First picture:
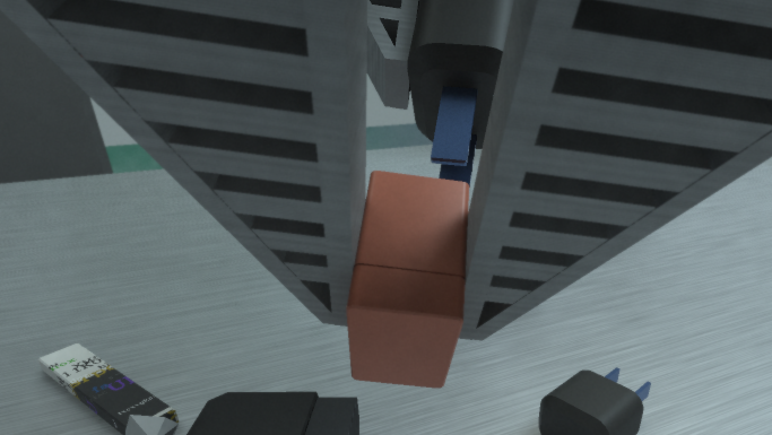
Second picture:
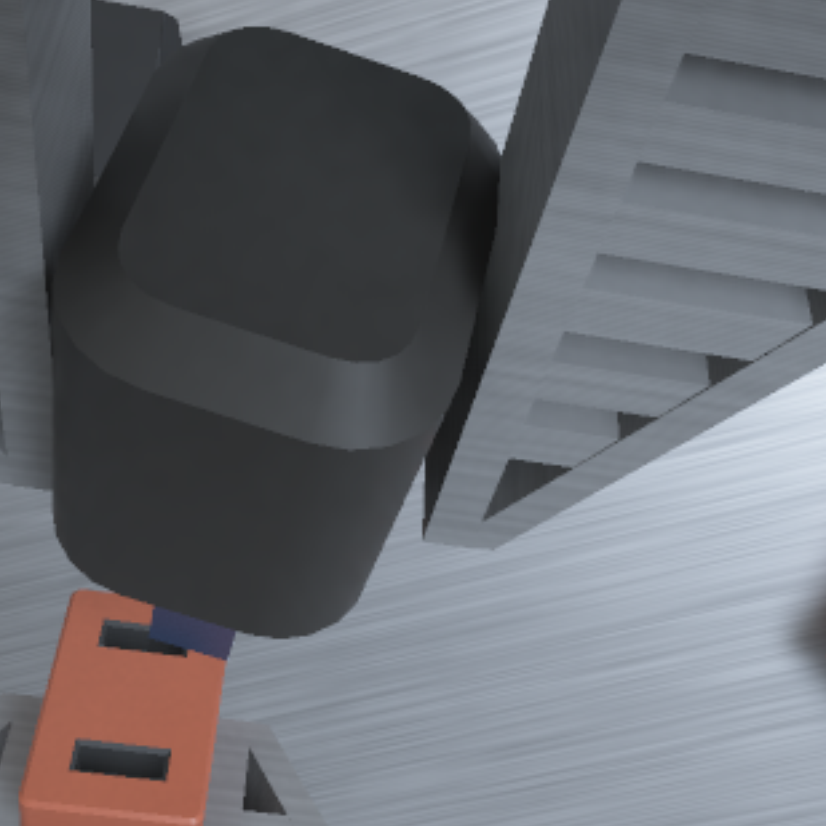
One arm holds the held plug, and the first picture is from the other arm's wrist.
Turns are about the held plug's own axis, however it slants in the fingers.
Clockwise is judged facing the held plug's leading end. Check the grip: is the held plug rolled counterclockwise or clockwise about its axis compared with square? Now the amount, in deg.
9 deg counterclockwise
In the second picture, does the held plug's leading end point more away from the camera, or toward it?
Away
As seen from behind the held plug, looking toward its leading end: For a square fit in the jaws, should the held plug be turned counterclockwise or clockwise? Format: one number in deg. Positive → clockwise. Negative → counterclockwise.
-9
